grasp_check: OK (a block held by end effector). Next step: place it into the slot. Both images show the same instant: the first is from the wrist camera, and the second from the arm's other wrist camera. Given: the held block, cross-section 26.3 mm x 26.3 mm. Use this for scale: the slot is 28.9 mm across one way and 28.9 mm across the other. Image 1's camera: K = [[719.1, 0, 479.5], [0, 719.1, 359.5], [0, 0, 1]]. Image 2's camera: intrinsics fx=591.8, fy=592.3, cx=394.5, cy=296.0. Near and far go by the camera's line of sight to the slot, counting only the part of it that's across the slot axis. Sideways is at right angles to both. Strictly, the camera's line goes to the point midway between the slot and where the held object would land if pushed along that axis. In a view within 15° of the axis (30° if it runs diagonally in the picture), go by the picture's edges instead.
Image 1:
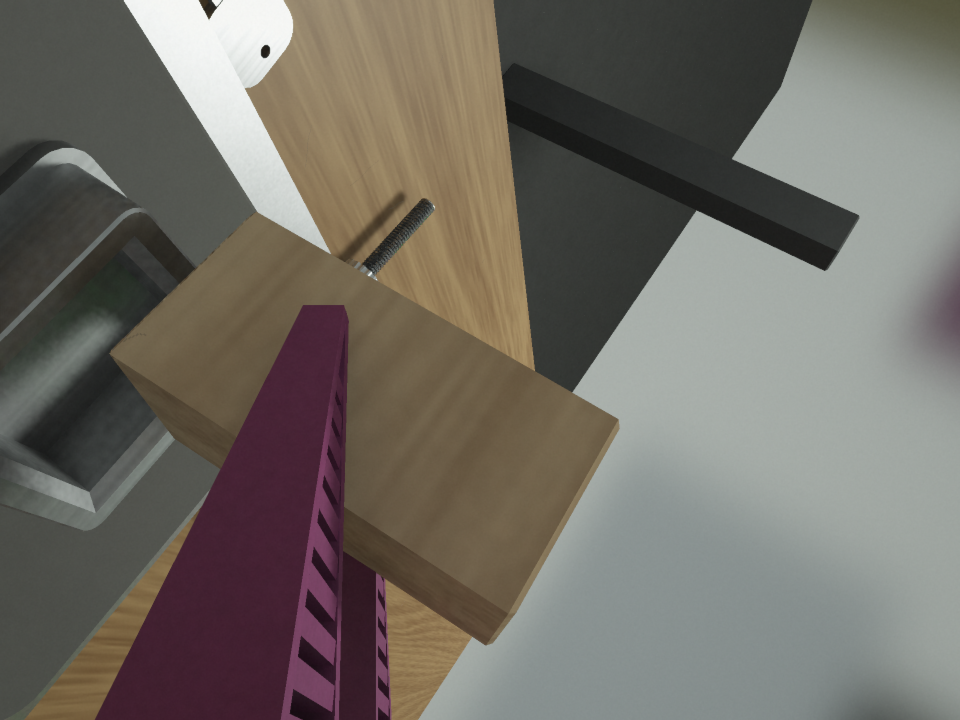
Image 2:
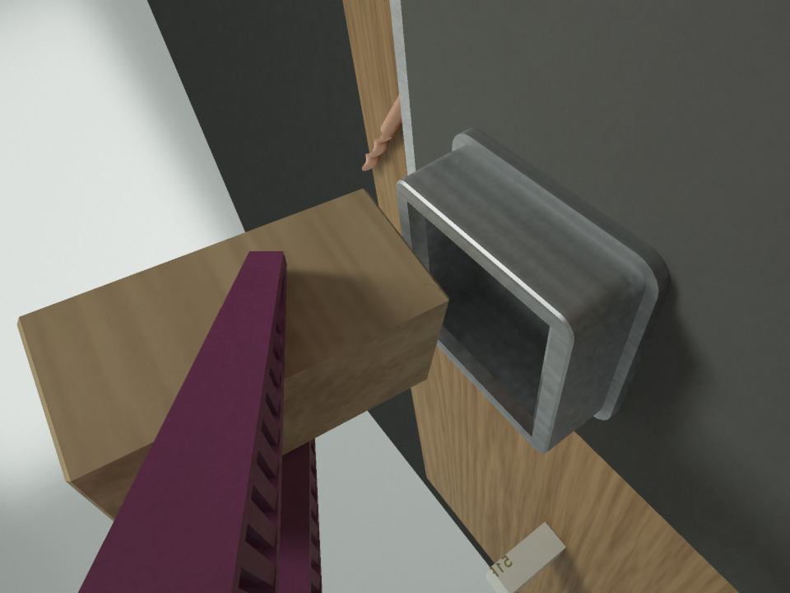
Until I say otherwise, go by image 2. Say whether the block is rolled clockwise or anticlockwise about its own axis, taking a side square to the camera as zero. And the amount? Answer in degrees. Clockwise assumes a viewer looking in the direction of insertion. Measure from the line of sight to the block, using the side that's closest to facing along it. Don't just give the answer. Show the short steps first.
Across its tip, its midline runs from (365, 239) to (437, 339)
Square to the camera, that would run from (370, 223) to (428, 349)
So it's rolled about 29° anticlockwise
Answer: anticlockwise, 29°
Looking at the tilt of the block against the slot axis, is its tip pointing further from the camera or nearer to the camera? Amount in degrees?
further, 4°
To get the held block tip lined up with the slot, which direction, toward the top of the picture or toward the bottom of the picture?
down
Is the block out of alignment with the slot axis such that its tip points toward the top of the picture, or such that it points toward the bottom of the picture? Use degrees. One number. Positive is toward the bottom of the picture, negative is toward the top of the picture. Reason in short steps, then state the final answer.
Tip at (399, 286)
50 mm back along its center line: (117, 414)
If it were straight, that would be at (137, 446)
The difference has a component of 36.5 px toward the top of the picture
At about 6.54 px/mm, that's 36.5 / 6.54 = 5.6 mm
Its back end leans asin(5.6 / 50) = 6° that way, so its tip points toward the bottom of the picture
Answer: 6
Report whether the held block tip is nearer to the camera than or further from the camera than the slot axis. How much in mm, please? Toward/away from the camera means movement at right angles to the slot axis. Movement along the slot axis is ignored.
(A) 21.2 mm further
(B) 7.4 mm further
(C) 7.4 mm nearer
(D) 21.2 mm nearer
B
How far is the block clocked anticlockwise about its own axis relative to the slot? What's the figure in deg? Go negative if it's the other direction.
-9
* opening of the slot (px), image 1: (113, 388)
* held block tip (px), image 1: (209, 328)
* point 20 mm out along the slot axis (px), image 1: (214, 466)
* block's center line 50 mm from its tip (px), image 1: (510, 516)
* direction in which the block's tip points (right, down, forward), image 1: [-0.85, -0.49, 0.19]
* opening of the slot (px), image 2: (471, 323)
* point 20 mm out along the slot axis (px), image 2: (374, 387)
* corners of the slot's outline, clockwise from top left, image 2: (415, 216), (540, 327), (524, 423), (425, 320)
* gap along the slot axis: 4.9 mm
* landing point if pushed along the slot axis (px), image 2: (421, 273)
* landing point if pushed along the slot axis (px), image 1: (185, 312)
